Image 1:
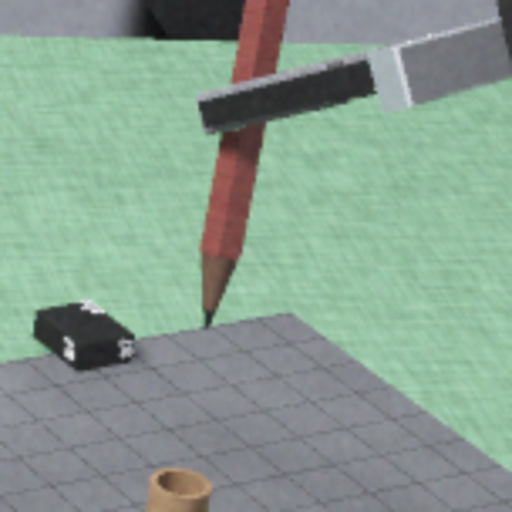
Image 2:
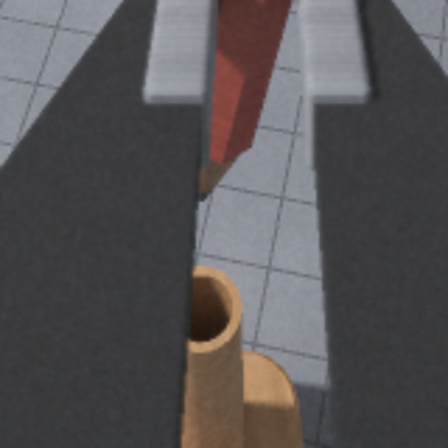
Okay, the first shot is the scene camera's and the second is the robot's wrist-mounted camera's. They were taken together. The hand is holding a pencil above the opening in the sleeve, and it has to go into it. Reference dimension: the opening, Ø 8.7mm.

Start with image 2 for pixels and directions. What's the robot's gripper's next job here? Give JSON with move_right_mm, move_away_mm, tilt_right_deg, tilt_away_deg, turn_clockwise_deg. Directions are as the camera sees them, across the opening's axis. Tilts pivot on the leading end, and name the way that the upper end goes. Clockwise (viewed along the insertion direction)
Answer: {"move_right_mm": -1.0, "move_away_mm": -0.2, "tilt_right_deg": -10, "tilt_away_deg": -4, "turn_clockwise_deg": 0}
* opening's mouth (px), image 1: (180, 483)
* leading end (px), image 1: (206, 328)
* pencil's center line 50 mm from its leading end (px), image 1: (257, 58)
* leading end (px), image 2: (201, 199)
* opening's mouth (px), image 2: (200, 308)
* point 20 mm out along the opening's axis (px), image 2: (196, 242)
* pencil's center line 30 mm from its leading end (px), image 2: (239, 47)
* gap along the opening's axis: 31.2 mm
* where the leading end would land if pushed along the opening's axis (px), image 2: (207, 306)
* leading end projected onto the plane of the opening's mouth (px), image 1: (183, 481)
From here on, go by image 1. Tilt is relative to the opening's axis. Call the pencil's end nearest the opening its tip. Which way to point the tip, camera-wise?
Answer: Away from the camera.
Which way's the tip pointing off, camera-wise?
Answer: Toward the camera.
